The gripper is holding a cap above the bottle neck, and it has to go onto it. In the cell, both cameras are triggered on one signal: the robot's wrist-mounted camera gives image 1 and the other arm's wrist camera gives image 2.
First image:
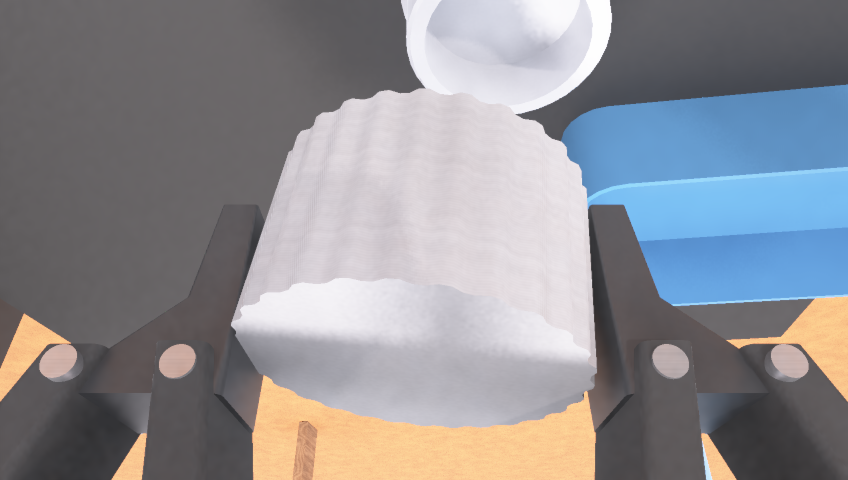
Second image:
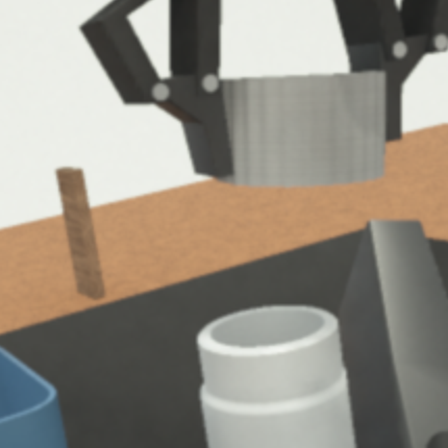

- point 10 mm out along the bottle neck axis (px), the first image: (511, 74)
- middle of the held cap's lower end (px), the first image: (432, 204)
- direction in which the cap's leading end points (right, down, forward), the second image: [0.04, 0.97, 0.22]
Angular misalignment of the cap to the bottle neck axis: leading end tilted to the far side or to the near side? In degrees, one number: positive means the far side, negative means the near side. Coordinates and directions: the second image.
-2
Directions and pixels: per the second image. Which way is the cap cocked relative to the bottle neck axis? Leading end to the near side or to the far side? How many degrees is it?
near side, 2°
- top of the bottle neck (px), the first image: (507, 44)
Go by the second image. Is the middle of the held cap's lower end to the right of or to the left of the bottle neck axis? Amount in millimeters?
right, 15.8 mm
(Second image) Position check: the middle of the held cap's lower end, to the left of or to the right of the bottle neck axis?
right
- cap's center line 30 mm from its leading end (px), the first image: (411, 367)
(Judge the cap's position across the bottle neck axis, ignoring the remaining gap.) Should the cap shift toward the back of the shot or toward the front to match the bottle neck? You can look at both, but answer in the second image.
Toward the front
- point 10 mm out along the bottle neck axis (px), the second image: (262, 297)
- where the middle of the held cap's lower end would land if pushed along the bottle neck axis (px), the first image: (431, 37)
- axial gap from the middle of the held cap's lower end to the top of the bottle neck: 45.7 mm
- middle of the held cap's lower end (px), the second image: (299, 176)
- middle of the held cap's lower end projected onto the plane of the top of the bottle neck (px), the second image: (315, 315)
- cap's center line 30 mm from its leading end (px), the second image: (298, 77)
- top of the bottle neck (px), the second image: (266, 327)
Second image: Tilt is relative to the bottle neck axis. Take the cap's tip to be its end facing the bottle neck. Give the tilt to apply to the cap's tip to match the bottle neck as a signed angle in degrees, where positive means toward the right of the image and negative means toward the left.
+6°
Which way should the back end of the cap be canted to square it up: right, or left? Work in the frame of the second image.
It should be canted left.
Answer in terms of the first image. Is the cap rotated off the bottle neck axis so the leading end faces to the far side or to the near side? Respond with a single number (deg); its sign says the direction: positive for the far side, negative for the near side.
1
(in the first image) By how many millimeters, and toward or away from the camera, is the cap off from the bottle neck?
3.6 mm toward the camera.
